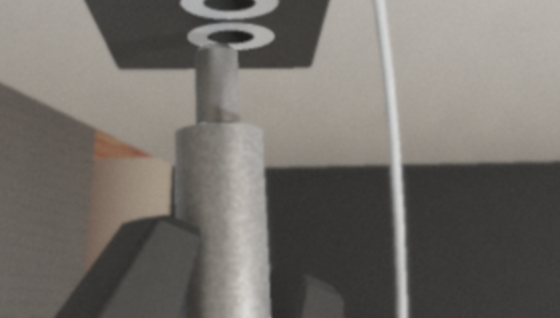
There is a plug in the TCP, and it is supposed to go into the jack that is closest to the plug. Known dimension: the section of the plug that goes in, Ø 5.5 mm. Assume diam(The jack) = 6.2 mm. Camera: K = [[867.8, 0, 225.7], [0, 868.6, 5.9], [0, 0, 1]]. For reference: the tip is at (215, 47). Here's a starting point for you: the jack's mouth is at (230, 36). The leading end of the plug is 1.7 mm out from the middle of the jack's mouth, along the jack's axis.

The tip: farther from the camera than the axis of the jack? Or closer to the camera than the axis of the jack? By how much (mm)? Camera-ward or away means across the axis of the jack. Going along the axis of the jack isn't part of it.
Closer, 0.9 mm
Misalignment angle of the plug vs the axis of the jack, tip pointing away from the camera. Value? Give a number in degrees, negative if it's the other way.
0
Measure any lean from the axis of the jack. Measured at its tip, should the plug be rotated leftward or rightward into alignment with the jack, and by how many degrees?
Rightward, 2°
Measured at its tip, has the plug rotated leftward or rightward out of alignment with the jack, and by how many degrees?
Leftward, 2°
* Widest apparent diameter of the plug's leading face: 30 px
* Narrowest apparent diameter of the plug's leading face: 9 px
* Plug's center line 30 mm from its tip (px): (222, 293)
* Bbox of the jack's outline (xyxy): [207, 29, 254, 43]
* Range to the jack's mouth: 11.3 cm
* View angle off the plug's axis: 72°
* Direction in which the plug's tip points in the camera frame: [-0.03, -0.94, 0.35]
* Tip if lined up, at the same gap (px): (230, 49)
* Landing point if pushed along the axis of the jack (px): (215, 34)
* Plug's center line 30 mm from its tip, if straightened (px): (215, 294)
